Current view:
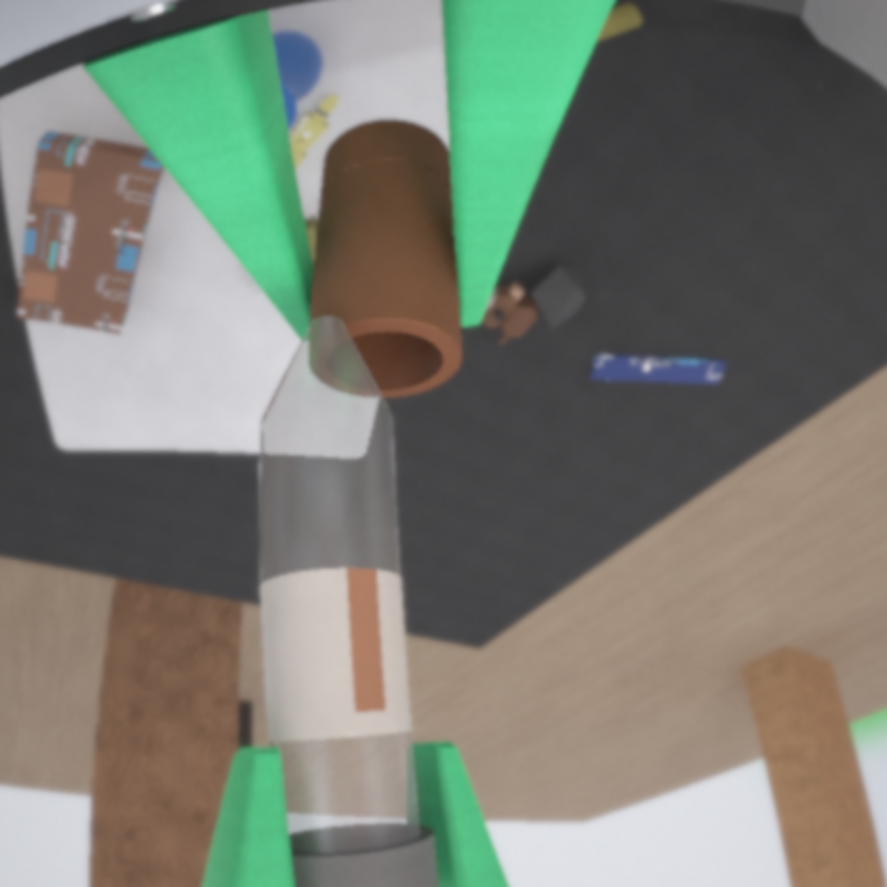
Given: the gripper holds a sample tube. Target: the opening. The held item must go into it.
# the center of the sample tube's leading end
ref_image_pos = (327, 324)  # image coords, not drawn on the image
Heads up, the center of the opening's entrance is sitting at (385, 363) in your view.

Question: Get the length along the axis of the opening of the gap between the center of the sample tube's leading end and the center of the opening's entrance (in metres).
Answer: 0.000 m

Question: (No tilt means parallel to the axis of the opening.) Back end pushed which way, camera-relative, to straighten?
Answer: Toward the camera.

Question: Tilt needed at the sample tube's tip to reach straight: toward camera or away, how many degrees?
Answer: Away, 2°

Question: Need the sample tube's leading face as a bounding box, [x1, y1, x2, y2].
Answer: [311, 315, 342, 331]

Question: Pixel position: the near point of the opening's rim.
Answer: (387, 331)

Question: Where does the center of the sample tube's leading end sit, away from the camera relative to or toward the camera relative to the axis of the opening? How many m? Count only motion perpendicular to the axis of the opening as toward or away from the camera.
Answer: Toward, 0.012 m

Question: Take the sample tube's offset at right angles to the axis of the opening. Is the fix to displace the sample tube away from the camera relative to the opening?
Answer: Yes

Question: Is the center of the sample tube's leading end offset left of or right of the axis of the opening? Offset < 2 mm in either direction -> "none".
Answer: Left

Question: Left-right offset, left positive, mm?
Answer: 9 mm

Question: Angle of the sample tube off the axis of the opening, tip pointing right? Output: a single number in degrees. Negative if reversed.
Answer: -1

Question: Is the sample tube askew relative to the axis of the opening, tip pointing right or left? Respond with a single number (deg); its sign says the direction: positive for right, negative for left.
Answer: -1

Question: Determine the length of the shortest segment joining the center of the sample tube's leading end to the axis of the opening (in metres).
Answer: 0.014 m
